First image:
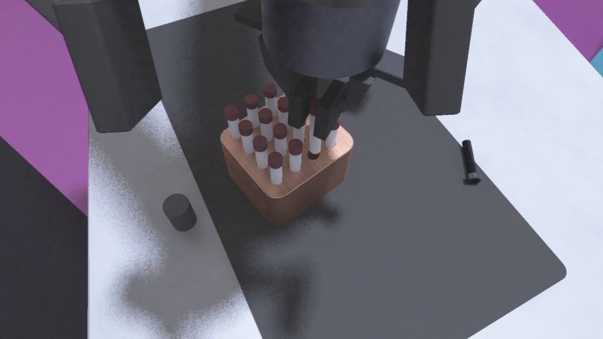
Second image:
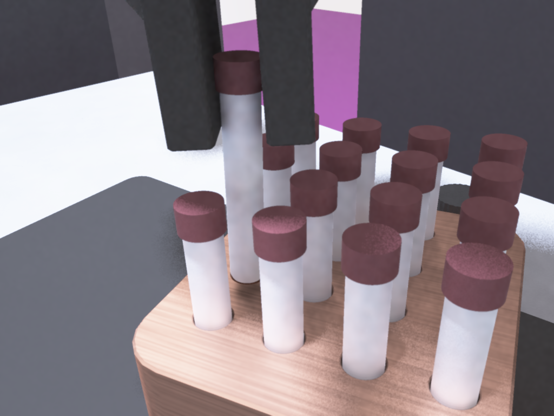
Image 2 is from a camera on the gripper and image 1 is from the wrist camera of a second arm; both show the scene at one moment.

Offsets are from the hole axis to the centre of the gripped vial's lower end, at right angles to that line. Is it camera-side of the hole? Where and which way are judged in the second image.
Yes.
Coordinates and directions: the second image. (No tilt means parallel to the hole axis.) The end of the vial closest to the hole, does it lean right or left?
It leans left.
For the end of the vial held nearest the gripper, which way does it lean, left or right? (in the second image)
right
